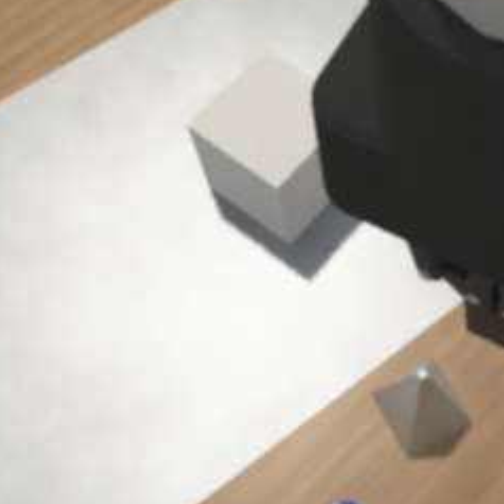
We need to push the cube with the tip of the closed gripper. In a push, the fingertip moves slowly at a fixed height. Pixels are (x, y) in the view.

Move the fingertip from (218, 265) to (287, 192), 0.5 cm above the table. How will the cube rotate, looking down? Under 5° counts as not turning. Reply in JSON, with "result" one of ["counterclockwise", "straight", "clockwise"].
{"result": "counterclockwise"}
